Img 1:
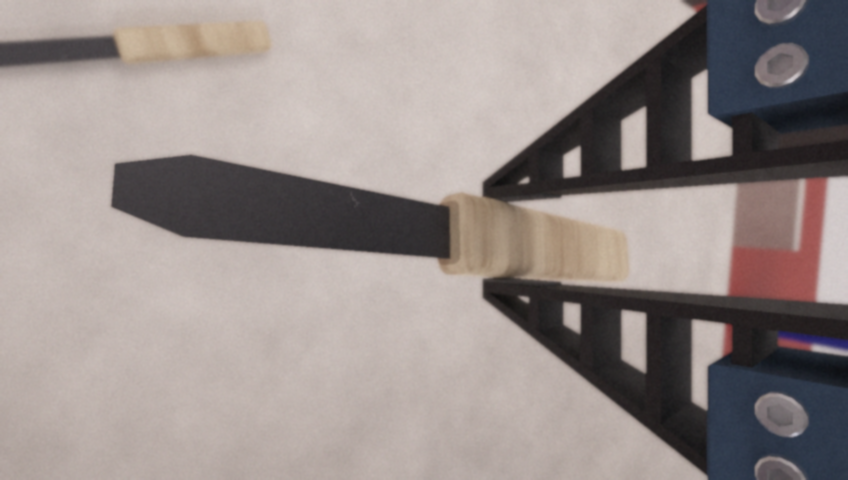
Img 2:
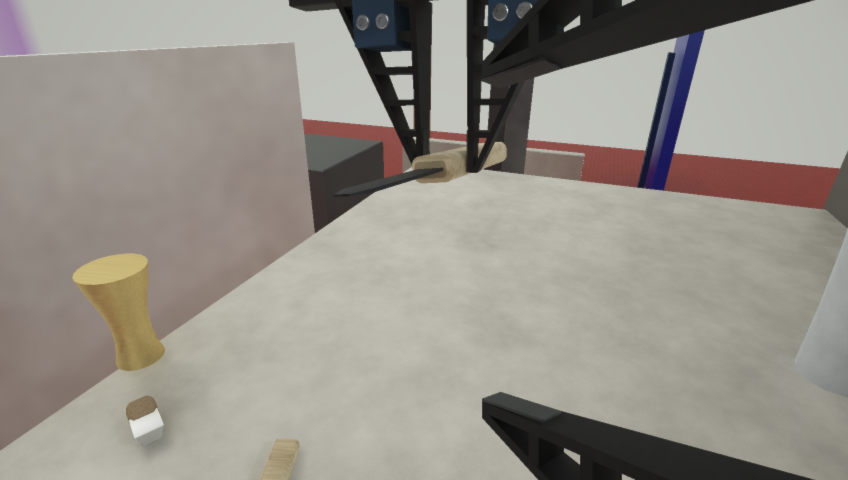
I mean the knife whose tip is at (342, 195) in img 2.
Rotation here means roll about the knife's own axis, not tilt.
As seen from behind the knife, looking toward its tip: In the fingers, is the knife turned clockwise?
Yes

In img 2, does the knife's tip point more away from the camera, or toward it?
Toward
